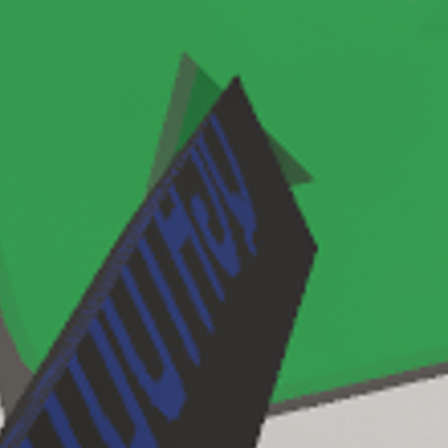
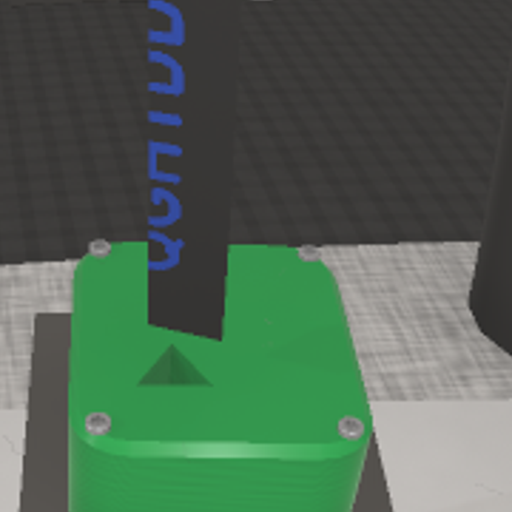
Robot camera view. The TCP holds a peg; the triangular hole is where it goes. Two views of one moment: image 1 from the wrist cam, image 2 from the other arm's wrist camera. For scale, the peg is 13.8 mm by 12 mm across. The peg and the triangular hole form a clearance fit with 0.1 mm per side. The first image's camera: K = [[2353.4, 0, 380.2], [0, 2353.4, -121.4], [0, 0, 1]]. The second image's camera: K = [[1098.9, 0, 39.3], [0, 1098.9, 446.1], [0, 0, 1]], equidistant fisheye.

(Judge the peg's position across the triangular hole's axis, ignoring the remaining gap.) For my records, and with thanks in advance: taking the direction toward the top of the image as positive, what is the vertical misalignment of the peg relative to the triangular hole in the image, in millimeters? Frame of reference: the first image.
+0.7 mm

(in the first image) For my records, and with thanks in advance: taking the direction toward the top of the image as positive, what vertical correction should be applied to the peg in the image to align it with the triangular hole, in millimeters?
-0.7 mm

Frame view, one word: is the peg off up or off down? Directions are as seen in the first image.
up

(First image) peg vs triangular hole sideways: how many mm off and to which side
2.4 mm, right

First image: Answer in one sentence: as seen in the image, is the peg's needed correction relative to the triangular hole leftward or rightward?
Its needed correction is leftward.

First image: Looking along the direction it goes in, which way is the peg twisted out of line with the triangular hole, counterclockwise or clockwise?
It's twisted 20° clockwise out of line.

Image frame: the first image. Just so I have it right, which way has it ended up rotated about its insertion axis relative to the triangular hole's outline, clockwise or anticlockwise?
Clockwise
